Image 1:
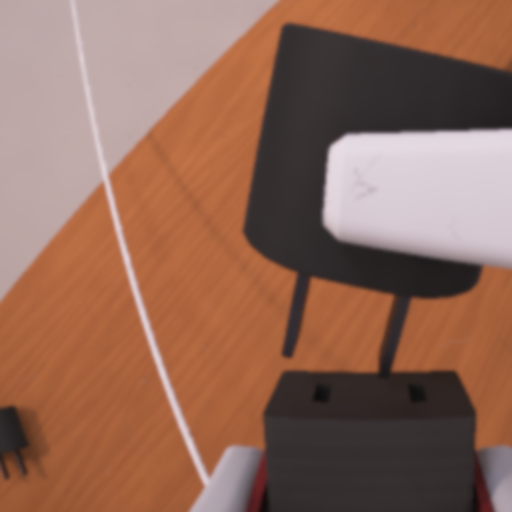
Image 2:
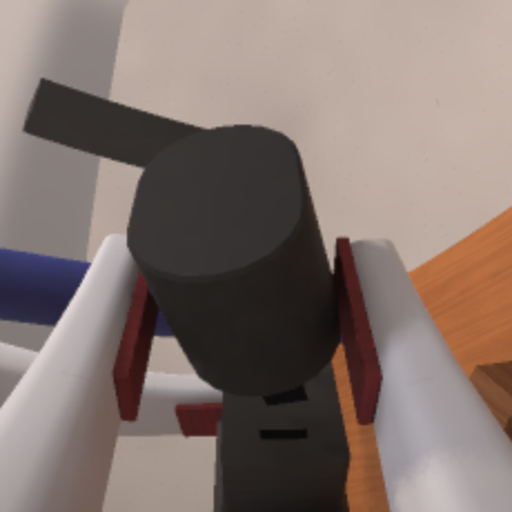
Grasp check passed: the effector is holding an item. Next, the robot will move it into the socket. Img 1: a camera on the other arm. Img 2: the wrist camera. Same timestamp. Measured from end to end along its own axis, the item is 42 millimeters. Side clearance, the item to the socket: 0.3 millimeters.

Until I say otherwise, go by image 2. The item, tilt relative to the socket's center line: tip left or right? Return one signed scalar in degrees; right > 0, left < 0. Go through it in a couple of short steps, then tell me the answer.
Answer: Tip at (285, 369)
30 mm back along its center line: (238, 253)
If it were straight, that would be at (291, 220)
The difference has a component of 50.3 px left
At about 7.5 px/mm, that's 50.3 / 7.5 = 6.7 mm
Its tail end leans asin(6.7 / 30) = 13° that way, so its tip points right
So: 13

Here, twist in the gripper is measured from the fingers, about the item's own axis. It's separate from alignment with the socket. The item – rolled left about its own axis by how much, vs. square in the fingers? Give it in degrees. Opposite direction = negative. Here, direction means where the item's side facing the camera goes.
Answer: -2

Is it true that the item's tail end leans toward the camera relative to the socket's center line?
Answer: Yes

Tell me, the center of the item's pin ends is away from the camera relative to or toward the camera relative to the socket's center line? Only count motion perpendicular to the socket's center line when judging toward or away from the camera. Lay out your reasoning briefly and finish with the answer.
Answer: Image 2: tip at (285, 369), socket at (281, 407)
Image 1: tip at (336, 358), socket at (369, 393)
Let g be the gap along the axis, d the offset away from image 2's camera, and s the offset to the right in image 2
s ≈ 0.3 mm
In image 2 it looks 6.6 mm out along the axis: 0.68 g + 0.73 d = 6.6
In image 1 it looks -4.4 mm across the axis (right is positive): -1.0 d + 0.08 s = -4.4
Solving: g = 5.0 mm, d = 4.4 mm
So: Away

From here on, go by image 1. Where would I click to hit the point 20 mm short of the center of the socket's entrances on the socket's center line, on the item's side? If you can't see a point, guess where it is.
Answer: (369, 250)

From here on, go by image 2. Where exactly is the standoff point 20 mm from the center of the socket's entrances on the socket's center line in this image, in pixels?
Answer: (285, 318)

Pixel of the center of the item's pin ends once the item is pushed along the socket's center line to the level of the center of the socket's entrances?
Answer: (284, 389)

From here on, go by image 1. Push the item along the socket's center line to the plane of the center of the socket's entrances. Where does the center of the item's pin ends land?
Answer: (337, 391)

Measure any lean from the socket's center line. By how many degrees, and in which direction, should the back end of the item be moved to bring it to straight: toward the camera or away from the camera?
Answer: 15°, away from the camera
